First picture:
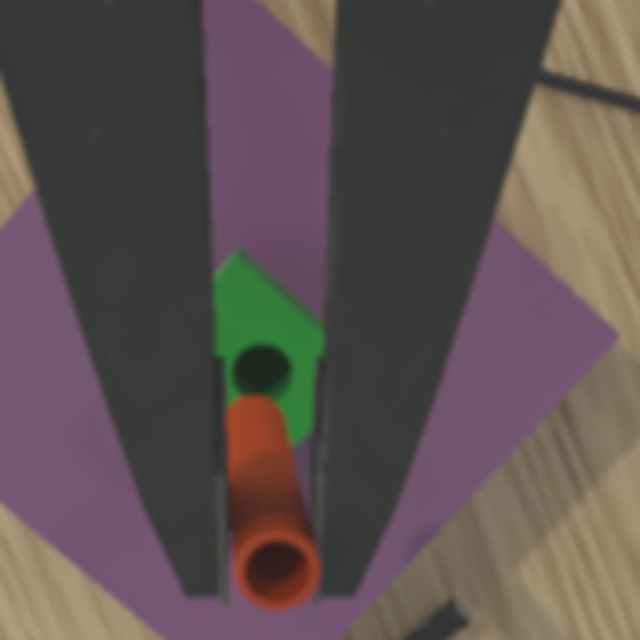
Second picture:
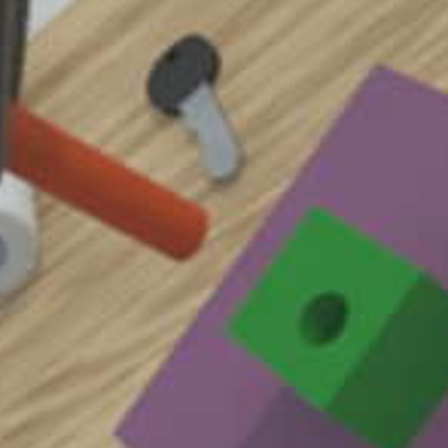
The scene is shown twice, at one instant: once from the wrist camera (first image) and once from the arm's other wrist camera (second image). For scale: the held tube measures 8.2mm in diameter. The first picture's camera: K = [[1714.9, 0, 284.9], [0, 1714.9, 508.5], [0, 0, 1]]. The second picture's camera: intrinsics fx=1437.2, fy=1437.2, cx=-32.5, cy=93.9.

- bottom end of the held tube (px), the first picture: [253, 427]
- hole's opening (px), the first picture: [262, 373]
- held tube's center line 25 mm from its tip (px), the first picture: [262, 484]
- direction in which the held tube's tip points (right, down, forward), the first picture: [-0.06, -0.30, 0.95]
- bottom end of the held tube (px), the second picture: [187, 233]
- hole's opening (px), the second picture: [322, 319]
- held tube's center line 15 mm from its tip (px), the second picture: [104, 189]
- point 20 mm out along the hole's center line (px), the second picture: [232, 256]
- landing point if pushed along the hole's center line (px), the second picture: [307, 316]
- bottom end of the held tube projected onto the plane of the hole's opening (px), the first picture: [254, 392]
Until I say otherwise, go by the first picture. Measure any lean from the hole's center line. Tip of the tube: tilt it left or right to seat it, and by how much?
Right by 2.9°
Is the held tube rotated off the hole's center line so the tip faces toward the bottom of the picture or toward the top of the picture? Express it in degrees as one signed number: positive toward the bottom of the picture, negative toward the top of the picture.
-4.0
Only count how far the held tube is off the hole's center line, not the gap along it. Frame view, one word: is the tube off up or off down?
down
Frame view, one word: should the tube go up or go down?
up
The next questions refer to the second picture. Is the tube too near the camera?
No
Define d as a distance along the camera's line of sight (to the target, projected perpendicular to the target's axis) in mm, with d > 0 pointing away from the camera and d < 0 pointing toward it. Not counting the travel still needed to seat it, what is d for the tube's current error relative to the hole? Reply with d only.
3
